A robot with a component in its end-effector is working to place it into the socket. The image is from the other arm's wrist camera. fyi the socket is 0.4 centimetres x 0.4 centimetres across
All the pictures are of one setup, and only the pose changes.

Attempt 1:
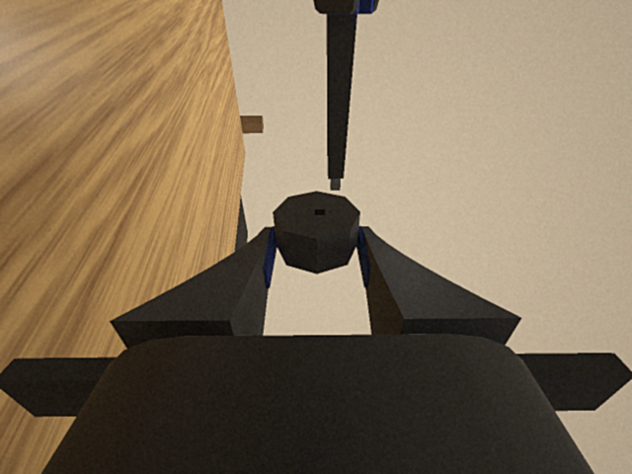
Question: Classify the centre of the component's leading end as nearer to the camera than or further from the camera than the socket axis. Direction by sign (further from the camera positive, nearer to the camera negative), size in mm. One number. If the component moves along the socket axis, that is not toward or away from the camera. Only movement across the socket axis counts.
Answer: 3.6
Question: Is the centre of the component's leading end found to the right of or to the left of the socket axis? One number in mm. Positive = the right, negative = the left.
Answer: 5.3
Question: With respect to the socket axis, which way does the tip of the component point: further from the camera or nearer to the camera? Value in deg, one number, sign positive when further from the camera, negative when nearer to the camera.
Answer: 0
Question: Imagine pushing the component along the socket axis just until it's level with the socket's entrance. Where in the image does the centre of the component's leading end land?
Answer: (334, 207)

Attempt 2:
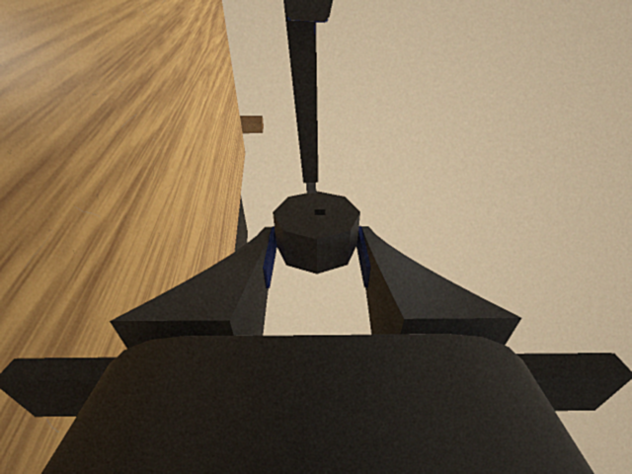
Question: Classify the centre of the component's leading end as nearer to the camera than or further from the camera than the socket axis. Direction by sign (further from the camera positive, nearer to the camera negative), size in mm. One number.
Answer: 4.1
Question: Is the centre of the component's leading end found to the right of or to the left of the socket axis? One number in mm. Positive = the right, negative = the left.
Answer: -3.0
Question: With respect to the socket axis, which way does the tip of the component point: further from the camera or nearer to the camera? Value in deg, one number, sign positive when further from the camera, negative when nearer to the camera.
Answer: 5
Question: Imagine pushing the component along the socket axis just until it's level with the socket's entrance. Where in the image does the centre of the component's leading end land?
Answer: (311, 206)

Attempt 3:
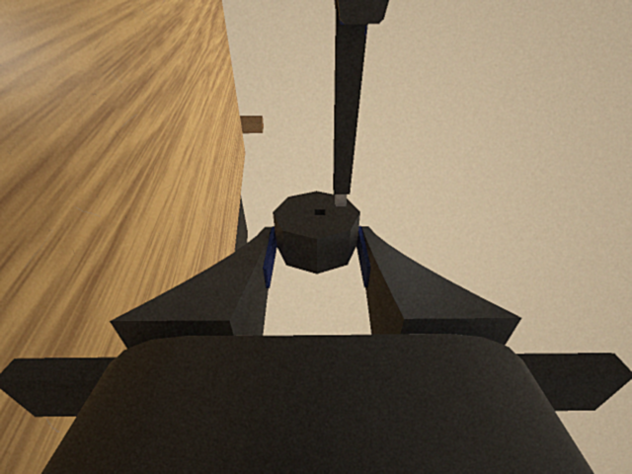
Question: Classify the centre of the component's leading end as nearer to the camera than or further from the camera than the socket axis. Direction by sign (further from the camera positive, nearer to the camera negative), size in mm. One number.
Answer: -4.3
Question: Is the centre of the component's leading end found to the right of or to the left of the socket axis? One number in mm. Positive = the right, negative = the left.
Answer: 7.2
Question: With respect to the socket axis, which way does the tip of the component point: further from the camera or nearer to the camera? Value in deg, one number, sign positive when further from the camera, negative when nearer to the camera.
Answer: -1
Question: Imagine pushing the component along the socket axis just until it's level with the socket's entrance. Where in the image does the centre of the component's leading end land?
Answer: (339, 219)

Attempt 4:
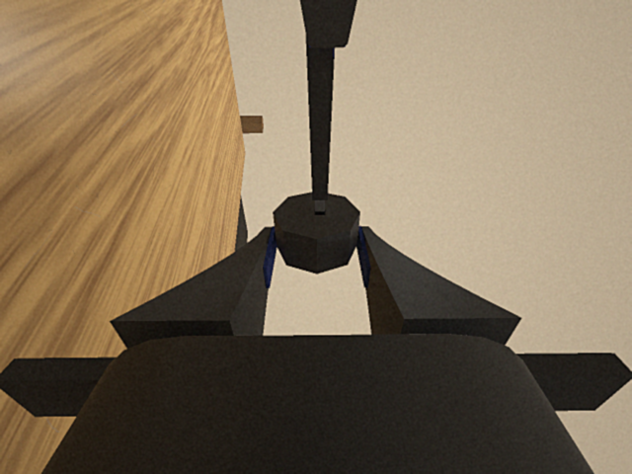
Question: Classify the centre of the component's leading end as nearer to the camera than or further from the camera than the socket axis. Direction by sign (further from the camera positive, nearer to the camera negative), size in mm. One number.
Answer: 0.0
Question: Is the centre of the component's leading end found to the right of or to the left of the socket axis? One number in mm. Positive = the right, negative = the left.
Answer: 0.0
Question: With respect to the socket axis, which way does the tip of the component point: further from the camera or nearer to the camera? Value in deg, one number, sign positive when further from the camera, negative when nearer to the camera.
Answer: 0
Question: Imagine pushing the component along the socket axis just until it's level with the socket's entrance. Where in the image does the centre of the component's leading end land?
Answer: (319, 212)

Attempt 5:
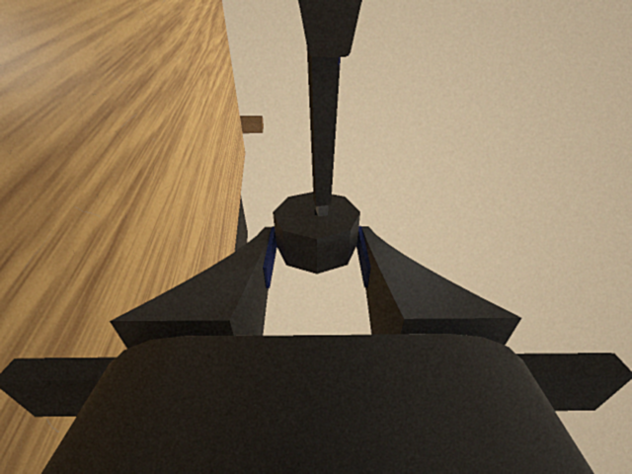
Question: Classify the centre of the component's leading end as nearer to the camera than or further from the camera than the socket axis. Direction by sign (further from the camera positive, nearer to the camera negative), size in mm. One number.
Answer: -1.2
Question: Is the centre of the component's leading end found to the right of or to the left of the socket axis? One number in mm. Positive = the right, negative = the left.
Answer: 0.8
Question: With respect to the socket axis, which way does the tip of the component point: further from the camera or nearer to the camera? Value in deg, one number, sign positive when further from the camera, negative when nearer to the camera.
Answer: 3
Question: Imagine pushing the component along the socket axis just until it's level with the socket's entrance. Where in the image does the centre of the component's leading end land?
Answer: (322, 213)
